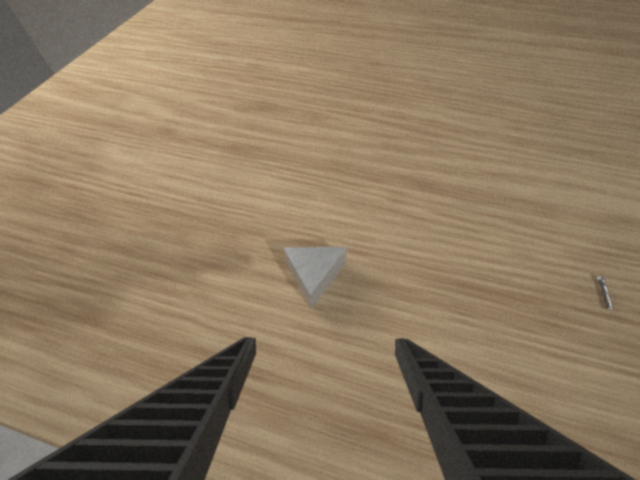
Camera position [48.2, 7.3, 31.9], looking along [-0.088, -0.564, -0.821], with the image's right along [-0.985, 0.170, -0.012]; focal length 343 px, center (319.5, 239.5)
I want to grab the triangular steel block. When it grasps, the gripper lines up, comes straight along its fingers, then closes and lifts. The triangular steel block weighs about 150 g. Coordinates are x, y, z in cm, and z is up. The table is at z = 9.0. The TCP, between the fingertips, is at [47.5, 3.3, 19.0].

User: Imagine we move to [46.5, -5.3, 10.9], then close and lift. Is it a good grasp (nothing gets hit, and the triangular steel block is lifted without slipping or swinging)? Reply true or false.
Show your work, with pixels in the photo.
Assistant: Open fingertips: [280, 261] and [353, 261]
Their height above the table: 1.9 cm
Way in: clear.
The fingers overlap it by 0.7 cm from their tips.
They meet a corner or a slope.
That's too steep for friction to hold.
Answer: false
